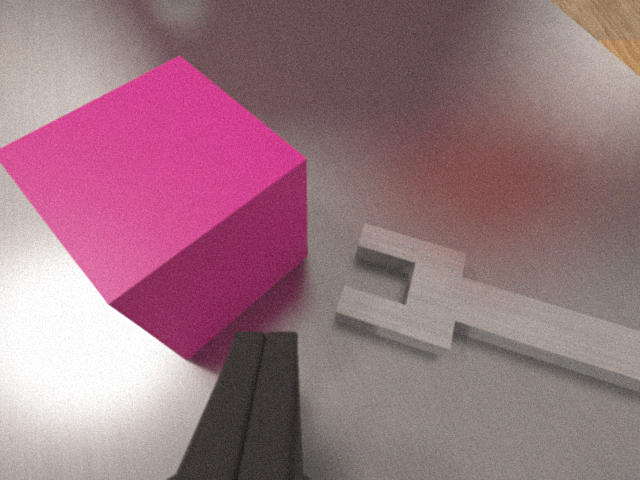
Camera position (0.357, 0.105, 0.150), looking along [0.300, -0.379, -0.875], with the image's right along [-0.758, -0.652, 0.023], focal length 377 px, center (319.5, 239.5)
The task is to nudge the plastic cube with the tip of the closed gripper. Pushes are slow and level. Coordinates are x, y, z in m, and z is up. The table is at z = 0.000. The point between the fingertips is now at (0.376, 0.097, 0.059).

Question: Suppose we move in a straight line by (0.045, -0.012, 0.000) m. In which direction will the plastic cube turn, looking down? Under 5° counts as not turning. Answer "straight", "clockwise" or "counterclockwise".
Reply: straight

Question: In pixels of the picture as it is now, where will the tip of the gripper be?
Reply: (184, 217)

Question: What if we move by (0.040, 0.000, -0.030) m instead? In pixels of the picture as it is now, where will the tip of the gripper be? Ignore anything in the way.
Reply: (191, 298)

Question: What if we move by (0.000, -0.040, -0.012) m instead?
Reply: (365, 264)
